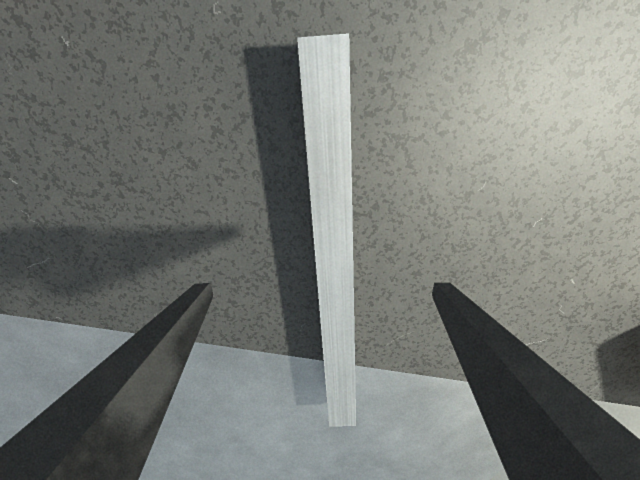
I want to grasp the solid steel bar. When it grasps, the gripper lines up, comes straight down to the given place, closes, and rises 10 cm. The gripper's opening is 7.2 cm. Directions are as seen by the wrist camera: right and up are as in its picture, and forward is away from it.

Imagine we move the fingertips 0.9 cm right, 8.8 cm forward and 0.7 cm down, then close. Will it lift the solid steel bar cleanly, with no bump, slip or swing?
Yes.

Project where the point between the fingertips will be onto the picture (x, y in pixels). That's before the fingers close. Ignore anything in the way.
(335, 276)

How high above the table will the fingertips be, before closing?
0.9 cm

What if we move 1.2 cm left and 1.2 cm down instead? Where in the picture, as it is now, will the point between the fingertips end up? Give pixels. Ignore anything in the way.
(286, 324)

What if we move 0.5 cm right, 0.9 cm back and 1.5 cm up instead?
(339, 243)

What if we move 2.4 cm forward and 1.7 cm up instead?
(321, 238)

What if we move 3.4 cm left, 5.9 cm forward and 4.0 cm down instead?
(256, 346)

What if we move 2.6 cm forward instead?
(321, 278)

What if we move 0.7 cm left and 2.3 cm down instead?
(301, 357)

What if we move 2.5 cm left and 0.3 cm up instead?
(246, 280)

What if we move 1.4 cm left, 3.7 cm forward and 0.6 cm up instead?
(291, 262)
